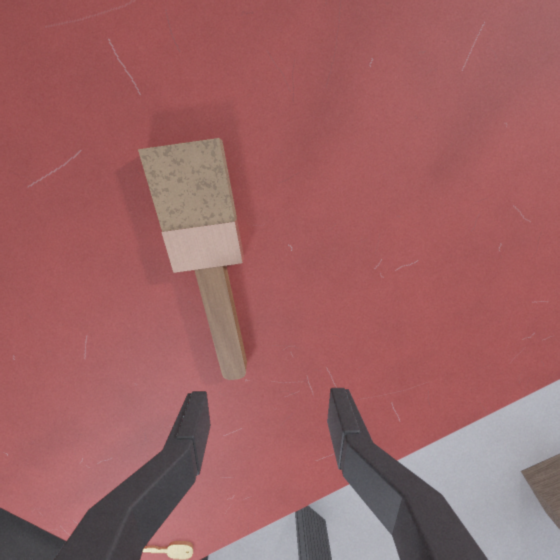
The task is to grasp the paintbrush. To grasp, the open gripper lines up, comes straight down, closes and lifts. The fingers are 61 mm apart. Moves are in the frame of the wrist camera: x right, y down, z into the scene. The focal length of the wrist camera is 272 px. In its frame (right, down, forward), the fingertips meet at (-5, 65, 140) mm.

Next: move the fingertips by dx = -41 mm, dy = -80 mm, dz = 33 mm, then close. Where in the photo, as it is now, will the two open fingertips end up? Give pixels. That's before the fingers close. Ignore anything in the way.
(156, 256) and (254, 255)

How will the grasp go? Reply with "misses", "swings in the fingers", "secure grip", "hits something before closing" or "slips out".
secure grip

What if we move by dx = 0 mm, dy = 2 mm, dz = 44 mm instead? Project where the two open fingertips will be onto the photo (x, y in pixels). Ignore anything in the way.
(226, 380) and (317, 378)

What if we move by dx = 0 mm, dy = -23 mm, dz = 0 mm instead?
(209, 364) and (328, 361)

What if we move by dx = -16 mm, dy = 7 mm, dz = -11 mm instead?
(168, 433) and (298, 429)

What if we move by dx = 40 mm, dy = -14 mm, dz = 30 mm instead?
(287, 363) and (384, 361)
